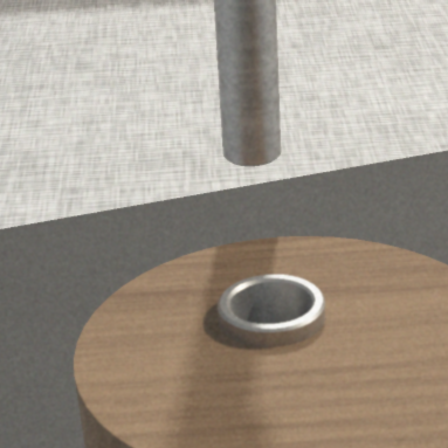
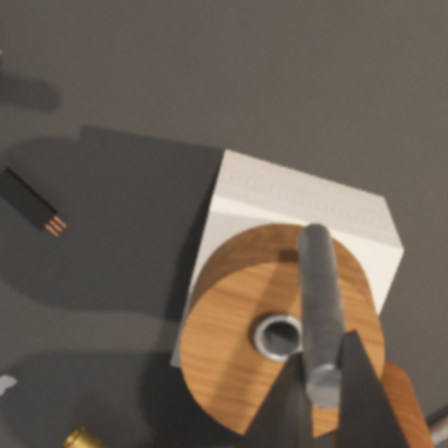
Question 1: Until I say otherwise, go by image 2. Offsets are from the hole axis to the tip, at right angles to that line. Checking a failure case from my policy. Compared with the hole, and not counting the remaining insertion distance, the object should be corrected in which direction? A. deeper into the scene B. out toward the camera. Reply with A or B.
A
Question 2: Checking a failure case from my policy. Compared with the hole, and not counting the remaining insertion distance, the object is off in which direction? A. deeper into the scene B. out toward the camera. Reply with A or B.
B
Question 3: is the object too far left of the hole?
no
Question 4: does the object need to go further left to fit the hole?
yes
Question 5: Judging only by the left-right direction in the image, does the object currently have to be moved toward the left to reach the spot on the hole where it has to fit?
Yes
